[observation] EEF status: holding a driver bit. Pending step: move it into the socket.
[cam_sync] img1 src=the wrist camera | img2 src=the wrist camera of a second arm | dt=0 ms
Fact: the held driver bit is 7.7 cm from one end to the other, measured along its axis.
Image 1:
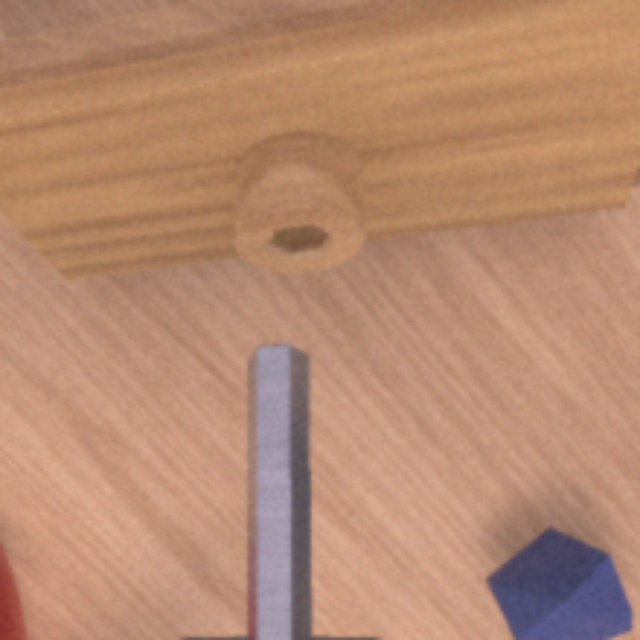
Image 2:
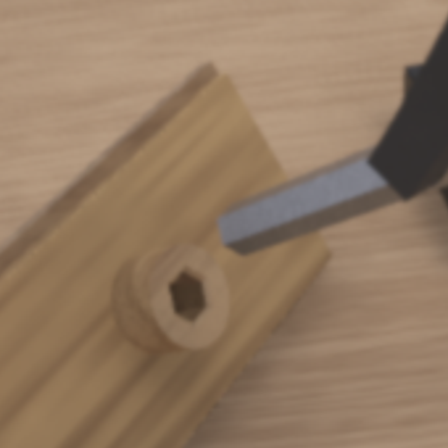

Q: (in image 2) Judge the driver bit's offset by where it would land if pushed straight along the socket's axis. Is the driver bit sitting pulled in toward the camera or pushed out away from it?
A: Pulled in toward the camera, 6.5 mm.
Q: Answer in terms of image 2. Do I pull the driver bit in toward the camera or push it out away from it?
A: Push it out away from the camera, 6.5 mm.
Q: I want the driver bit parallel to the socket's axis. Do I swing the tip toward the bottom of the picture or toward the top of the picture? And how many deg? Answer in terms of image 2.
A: Up, 4°
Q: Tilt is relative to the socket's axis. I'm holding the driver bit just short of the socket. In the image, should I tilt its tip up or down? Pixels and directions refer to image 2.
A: Up
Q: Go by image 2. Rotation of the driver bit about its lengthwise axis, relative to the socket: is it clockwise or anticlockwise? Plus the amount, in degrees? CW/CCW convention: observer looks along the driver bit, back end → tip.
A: Clockwise, 1°
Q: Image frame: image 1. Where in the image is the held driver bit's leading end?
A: (277, 354)
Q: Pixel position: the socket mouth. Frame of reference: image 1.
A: (299, 243)
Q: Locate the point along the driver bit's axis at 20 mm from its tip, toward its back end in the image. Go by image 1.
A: (278, 488)
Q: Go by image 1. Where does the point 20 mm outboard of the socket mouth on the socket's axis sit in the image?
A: (301, 367)
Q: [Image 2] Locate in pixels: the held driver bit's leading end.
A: (234, 231)
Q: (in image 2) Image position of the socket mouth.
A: (191, 296)
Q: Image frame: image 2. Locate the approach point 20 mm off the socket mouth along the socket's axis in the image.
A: (264, 281)
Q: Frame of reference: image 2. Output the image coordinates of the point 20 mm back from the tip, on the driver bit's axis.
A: (318, 199)
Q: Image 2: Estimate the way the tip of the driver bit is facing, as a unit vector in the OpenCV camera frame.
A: [-0.67, 0.11, 0.74]
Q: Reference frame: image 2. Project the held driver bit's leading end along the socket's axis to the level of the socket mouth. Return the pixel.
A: (154, 252)
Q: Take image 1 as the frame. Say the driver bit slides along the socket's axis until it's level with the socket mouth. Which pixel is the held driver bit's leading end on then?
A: (275, 207)
